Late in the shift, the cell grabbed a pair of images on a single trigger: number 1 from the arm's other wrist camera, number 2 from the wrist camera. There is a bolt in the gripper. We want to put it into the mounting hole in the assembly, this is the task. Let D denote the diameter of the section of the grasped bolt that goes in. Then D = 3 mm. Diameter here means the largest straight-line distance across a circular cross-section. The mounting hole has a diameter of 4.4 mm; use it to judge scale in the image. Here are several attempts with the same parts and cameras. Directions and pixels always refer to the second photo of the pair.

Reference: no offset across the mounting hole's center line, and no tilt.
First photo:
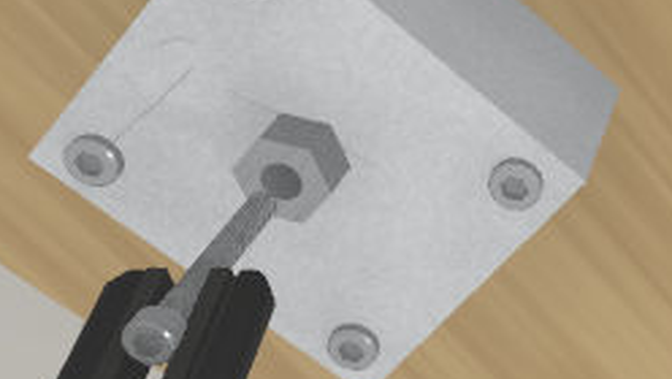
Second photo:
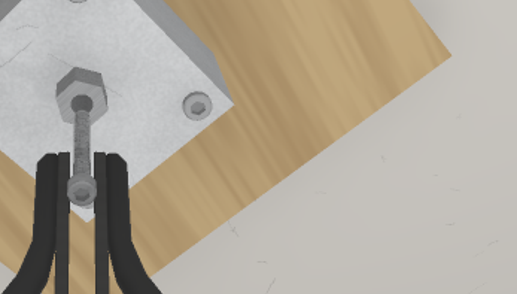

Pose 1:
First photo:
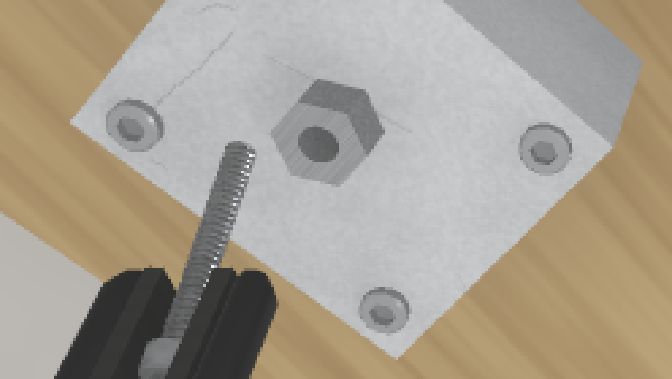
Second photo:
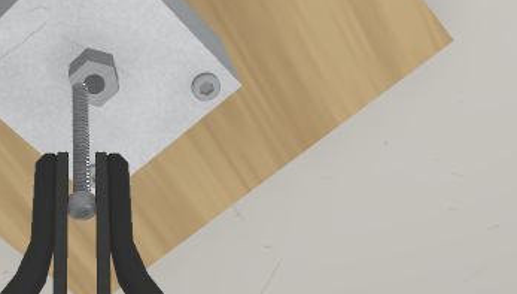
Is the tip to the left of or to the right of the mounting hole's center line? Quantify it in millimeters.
left, 2.7 mm

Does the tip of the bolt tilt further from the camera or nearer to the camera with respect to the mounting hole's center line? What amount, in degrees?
nearer, 24°
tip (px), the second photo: (80, 87)
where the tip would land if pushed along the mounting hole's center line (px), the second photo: (80, 61)
